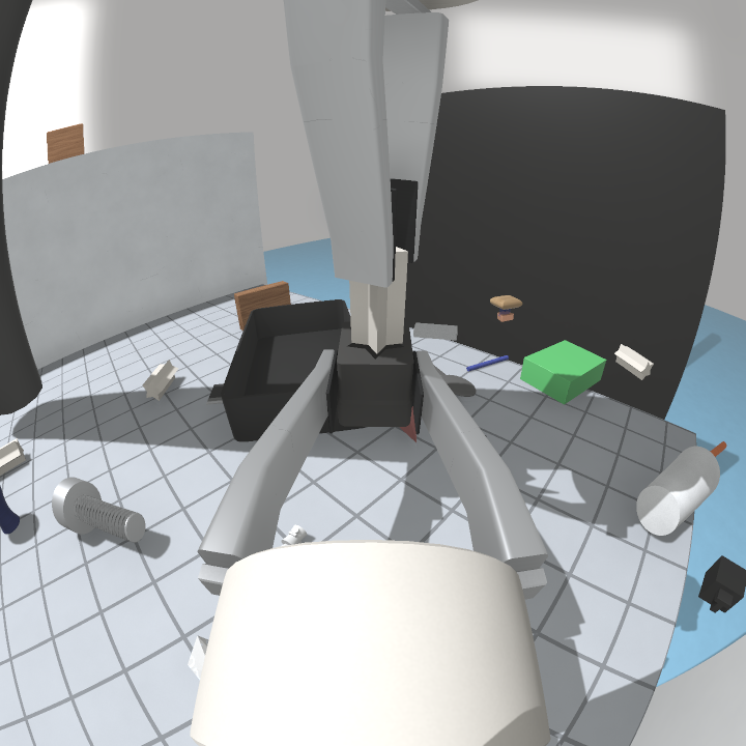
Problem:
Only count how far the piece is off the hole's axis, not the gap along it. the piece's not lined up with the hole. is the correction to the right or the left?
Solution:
to the left
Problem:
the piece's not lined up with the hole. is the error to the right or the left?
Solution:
to the right
